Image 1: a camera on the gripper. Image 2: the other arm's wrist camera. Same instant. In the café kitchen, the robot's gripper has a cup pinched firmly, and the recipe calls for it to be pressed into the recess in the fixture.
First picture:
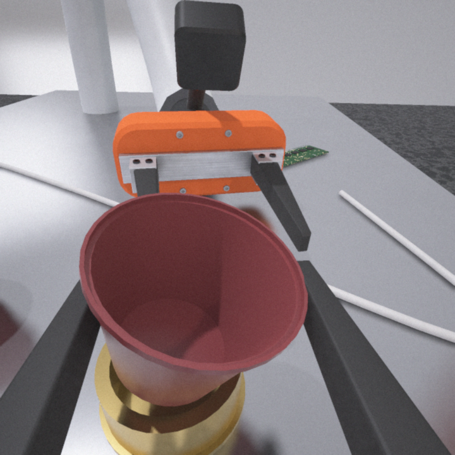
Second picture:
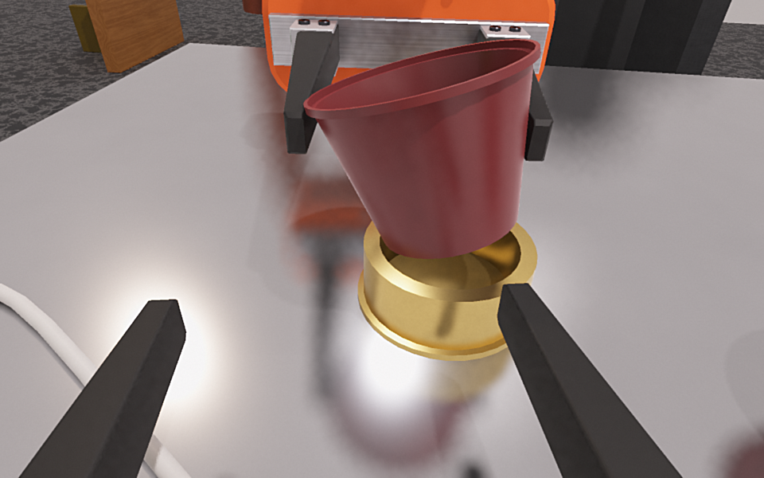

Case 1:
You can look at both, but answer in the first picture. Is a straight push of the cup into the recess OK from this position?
Not yet. Swing the cup's upper end 14° to the left and 11° away from the viewer, pivoting on its bottom. Then slide it straight in.
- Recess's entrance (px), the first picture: (170, 355)
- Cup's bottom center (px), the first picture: (171, 344)
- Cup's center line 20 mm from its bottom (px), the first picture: (184, 312)
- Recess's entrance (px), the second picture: (449, 242)
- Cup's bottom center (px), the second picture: (448, 222)
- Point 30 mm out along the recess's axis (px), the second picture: (461, 153)
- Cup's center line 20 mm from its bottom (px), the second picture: (435, 160)
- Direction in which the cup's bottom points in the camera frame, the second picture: [0.24, 0.86, 0.45]
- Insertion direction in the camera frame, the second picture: [-0.03, 0.81, 0.58]
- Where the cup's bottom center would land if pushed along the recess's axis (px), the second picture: (446, 240)
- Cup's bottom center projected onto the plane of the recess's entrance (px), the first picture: (173, 357)
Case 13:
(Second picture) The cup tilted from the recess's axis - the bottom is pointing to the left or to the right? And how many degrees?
Right, 17°
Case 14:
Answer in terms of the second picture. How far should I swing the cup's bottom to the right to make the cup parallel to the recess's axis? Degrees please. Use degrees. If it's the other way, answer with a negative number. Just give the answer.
-17
